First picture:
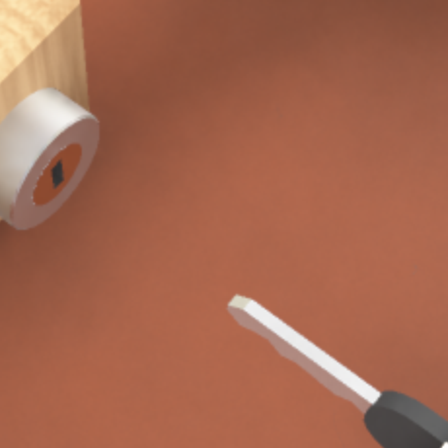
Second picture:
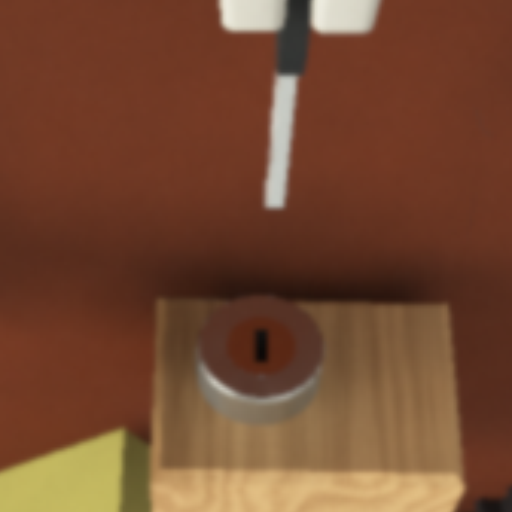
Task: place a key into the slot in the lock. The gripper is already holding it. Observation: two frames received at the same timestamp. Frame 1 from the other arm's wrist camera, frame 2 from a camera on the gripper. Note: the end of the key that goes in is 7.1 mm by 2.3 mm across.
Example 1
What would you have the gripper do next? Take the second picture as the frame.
It's lined up and straight, so guide it straight in.
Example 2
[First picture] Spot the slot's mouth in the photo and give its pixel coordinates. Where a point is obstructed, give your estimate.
(57, 174)
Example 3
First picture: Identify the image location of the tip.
(231, 302)
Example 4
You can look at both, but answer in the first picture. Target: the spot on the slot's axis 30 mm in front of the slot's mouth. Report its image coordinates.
(192, 273)
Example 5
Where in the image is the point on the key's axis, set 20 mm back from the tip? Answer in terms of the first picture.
(328, 372)
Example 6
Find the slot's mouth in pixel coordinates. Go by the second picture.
(261, 346)
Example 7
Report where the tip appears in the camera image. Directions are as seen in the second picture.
(274, 202)
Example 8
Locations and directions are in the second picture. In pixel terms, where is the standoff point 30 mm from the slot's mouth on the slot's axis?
(270, 239)
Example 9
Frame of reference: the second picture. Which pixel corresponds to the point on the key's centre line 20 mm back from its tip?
(283, 101)
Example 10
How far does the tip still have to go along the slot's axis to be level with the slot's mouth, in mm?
38 mm
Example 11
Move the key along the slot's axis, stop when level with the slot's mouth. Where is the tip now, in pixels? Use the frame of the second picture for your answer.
(261, 345)
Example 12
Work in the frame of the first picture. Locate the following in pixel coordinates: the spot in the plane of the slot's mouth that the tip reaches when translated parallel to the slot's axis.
(57, 174)
